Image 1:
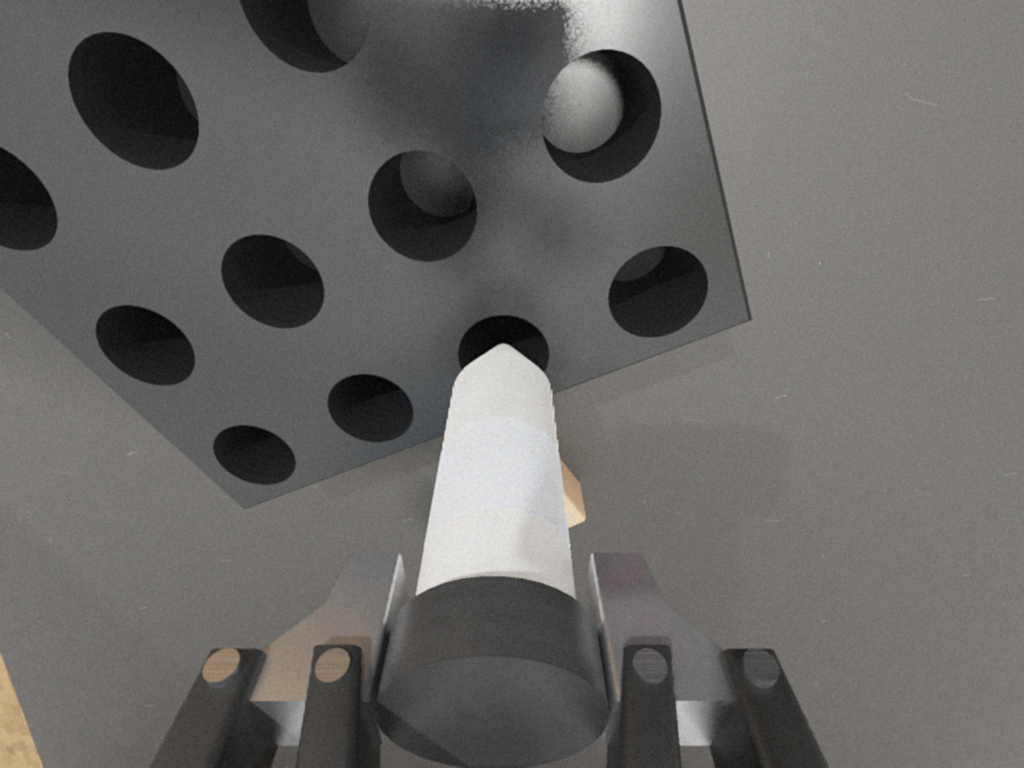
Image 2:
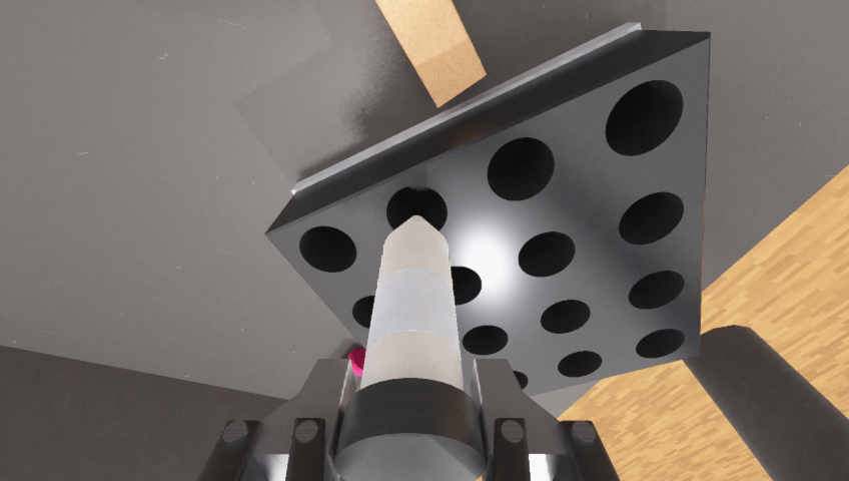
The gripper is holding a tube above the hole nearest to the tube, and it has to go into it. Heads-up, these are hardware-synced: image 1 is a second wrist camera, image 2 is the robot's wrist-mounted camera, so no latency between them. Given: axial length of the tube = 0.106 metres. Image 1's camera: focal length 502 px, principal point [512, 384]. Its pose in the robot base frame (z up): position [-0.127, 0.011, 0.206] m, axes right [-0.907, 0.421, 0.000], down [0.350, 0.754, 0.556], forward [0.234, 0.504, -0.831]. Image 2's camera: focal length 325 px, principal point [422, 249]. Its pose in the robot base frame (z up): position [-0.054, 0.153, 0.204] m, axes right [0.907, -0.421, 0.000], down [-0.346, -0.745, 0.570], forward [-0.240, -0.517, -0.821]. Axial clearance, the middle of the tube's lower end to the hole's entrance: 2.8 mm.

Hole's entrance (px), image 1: [503, 356]
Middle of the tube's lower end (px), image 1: [503, 353]
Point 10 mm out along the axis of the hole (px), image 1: [503, 372]
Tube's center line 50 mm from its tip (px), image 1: [500, 457]
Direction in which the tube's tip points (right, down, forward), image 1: [0.00, -0.54, 0.84]
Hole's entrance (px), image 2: [416, 213]
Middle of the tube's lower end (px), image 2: [416, 221]
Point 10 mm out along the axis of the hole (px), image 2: [416, 224]
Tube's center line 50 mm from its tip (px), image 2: [414, 293]
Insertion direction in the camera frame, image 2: [0.00, -0.57, 0.82]
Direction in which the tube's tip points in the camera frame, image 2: [0.00, -0.58, 0.81]
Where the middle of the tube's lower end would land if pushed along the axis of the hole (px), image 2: [416, 218]
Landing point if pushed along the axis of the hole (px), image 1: [503, 349]
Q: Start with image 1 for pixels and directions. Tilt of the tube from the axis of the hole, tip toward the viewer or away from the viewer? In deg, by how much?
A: Away, 1°
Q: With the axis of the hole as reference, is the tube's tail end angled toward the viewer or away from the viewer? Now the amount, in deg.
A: Toward, 1°
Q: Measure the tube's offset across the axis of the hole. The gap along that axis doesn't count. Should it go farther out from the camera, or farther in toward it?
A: Farther out from the camera, 3 mm.
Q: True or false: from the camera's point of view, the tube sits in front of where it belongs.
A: True
